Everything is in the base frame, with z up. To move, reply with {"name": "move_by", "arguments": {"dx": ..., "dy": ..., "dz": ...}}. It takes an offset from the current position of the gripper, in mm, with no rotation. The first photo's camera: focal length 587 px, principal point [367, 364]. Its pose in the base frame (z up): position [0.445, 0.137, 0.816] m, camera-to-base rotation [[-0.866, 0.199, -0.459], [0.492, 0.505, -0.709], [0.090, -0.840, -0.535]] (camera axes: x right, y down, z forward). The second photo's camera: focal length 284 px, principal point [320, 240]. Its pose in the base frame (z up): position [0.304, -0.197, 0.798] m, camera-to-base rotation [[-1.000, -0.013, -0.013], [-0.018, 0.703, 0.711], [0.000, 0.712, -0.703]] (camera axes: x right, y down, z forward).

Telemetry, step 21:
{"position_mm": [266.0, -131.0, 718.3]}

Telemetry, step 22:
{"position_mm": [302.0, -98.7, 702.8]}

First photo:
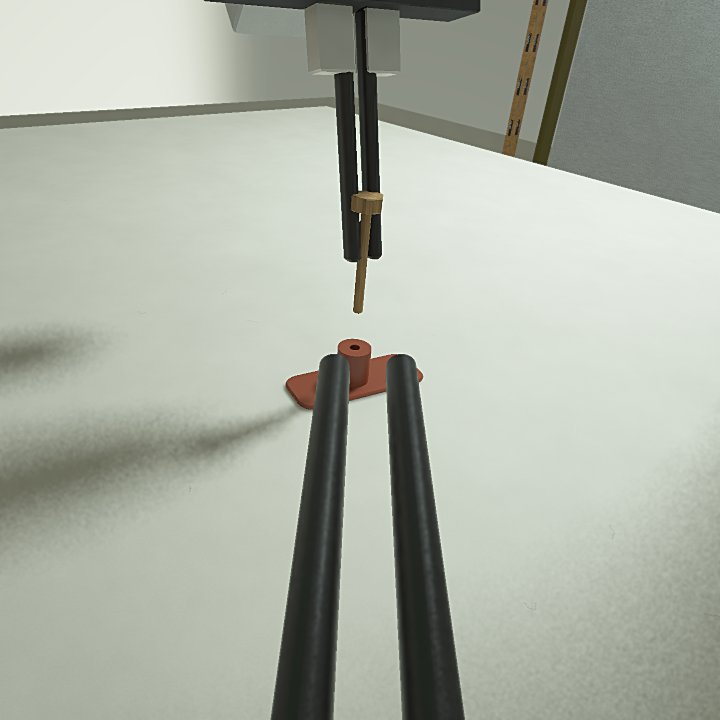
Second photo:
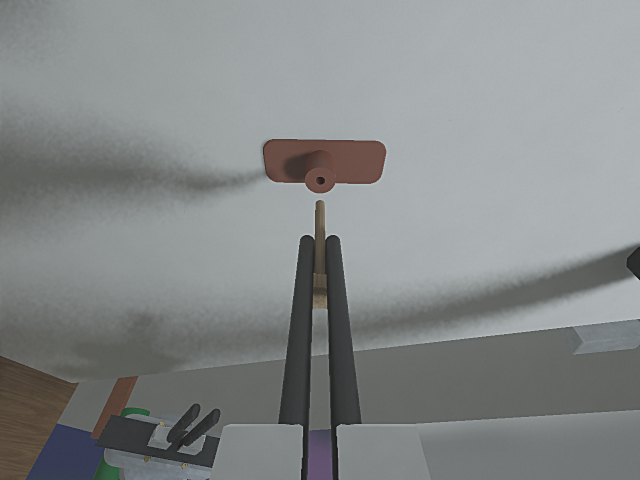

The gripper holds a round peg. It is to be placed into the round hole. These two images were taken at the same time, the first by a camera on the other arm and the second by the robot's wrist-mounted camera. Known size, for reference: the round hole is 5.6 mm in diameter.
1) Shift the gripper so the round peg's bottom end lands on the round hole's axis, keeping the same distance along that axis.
{"name": "move_by", "arguments": {"dx": -0.1, "dy": 0.1, "dz": 0.0}}
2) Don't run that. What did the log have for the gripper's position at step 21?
[266.0, -131.0, 718.3]
